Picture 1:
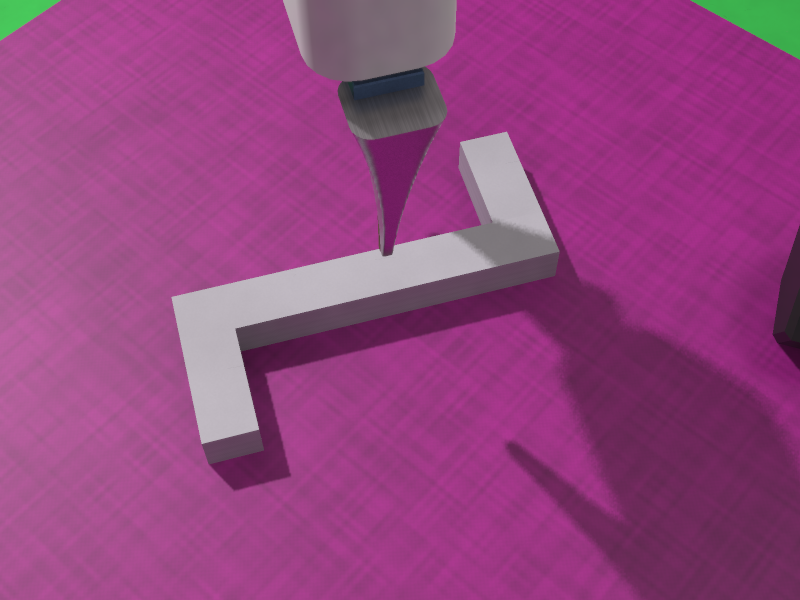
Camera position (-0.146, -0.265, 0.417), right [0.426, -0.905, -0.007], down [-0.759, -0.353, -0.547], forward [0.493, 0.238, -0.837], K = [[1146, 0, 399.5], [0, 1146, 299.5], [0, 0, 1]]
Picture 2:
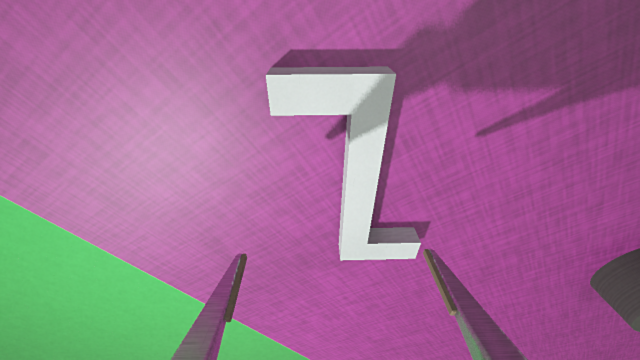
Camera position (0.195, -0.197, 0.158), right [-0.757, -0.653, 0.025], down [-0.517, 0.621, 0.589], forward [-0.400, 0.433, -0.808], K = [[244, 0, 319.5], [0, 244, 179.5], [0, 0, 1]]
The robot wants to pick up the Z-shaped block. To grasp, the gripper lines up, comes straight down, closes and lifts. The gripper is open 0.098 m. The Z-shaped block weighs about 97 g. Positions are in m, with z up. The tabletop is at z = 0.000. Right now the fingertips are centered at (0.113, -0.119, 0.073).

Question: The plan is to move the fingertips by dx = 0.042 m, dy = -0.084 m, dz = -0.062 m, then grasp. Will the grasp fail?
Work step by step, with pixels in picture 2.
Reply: Open fingertips: (285, 53) and (465, 51)
Their height above the table: 0.011 m
Way in: clear.
Between the pads: nothing. They close 0.007 m to the side of it.
Answer: Yes

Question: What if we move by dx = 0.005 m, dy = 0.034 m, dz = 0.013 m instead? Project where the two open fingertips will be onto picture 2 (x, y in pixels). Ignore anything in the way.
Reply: (202, 301) and (376, 296)

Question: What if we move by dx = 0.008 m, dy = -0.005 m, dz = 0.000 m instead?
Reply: (238, 244) and (422, 239)

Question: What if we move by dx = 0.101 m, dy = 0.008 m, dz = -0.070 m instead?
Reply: (124, 105) and (279, 103)
